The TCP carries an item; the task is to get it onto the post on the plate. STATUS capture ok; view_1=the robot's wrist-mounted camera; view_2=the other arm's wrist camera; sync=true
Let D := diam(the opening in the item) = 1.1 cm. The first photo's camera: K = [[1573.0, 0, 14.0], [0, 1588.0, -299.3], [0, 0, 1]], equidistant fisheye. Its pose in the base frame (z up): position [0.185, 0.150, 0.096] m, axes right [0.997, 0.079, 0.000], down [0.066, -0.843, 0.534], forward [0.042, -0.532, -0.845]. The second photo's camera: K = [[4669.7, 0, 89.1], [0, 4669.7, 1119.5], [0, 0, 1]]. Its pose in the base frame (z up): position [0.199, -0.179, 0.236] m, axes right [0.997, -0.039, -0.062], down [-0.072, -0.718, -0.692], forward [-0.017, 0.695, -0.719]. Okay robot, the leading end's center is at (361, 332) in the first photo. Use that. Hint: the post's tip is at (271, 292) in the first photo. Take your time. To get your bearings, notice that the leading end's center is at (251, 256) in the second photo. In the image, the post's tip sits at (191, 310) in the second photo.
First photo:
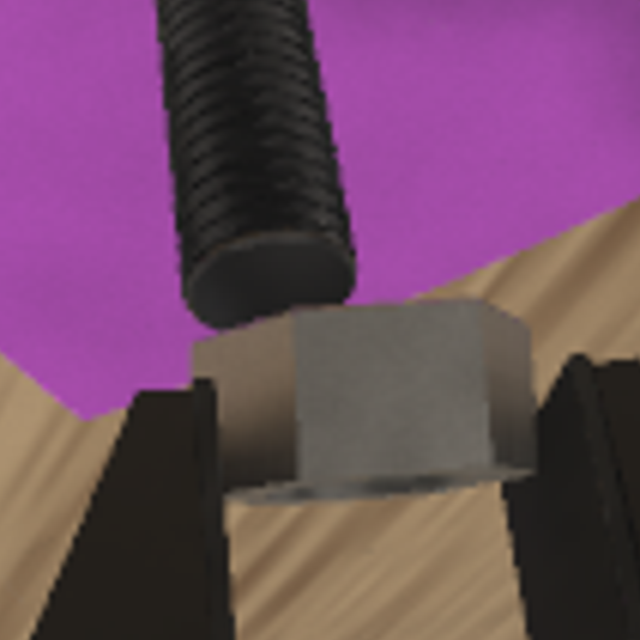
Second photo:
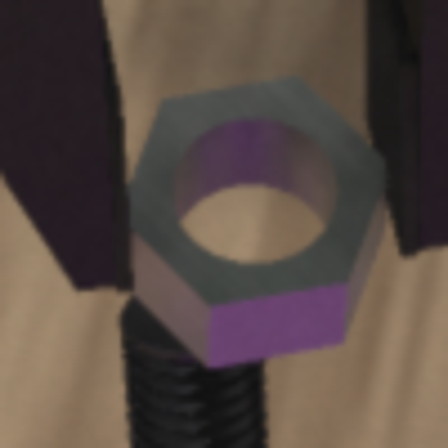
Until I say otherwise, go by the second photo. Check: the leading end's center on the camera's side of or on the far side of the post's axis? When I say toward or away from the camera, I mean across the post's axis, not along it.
Far side

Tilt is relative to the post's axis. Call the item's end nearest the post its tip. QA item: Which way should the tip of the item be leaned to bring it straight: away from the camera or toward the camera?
The tip should be leaned 24° toward the camera.

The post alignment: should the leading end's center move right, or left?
Left

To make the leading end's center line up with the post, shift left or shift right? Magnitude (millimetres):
4 mm left

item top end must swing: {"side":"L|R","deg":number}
{"side":"L","deg":2}

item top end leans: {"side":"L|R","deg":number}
{"side":"R","deg":2}
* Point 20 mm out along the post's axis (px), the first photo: (315, 622)
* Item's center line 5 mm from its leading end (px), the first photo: (367, 423)
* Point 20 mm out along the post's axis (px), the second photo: (176, 59)
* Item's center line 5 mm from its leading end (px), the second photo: (253, 217)
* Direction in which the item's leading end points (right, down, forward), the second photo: [0.01, 0.34, 0.94]
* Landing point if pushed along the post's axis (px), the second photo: (253, 297)
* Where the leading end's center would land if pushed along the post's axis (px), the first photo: (352, 281)
